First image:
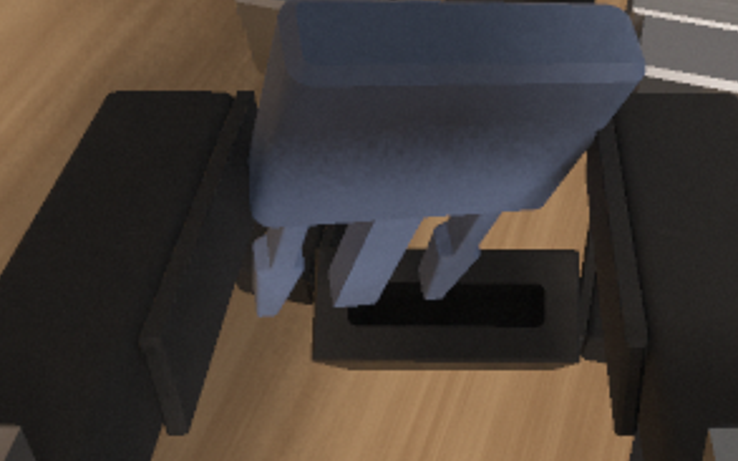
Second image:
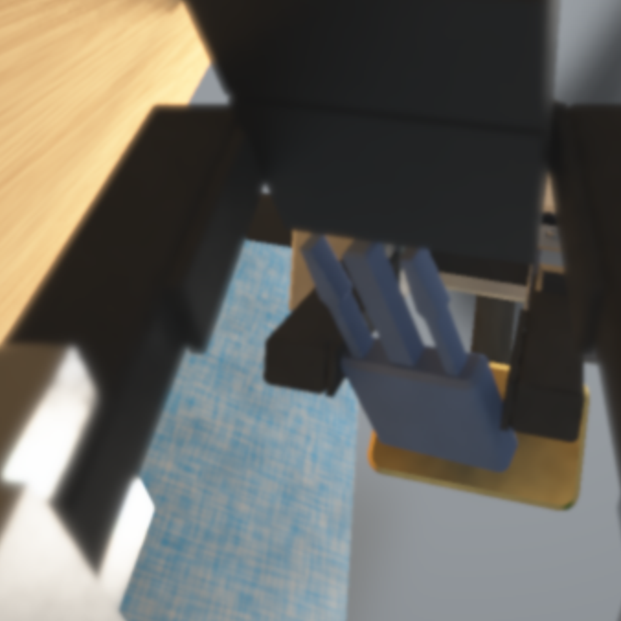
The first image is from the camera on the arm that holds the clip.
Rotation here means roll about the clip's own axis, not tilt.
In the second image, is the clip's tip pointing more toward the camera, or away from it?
toward
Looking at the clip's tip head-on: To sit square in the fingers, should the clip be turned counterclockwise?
yes
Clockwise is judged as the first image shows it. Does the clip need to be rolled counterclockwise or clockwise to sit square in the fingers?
clockwise
